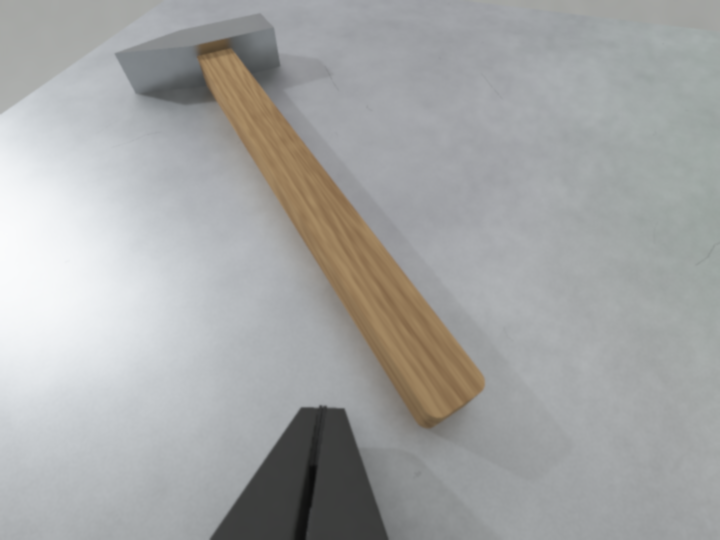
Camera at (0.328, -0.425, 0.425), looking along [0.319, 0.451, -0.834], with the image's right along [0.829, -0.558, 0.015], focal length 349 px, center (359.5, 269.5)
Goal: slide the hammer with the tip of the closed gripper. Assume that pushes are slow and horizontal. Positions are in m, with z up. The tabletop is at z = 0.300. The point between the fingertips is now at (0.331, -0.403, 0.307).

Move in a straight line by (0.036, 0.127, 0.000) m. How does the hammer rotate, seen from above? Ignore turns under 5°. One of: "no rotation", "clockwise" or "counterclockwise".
no rotation
